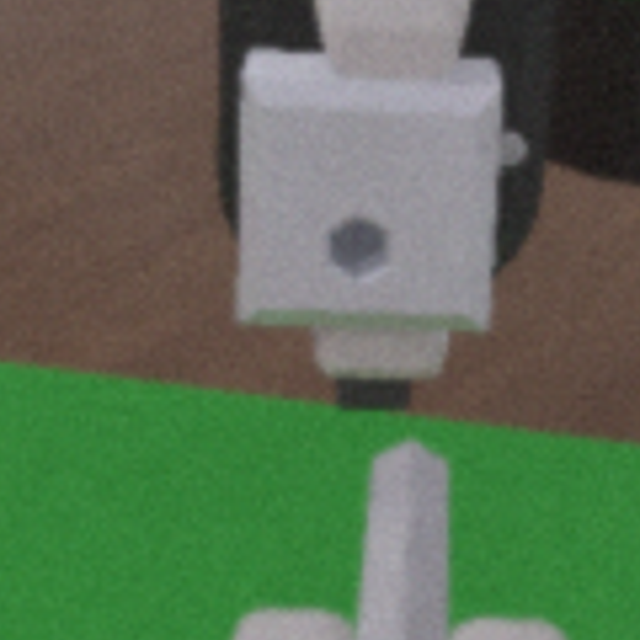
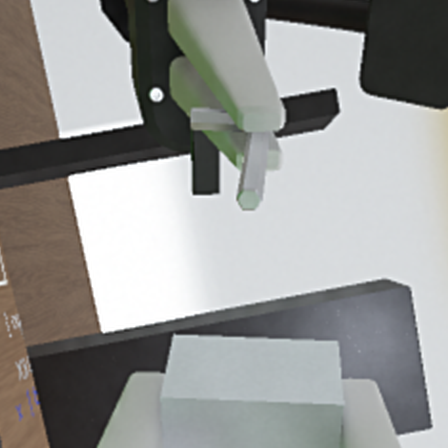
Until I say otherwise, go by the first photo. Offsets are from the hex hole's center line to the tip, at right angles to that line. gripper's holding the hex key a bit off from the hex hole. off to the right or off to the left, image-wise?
to the right
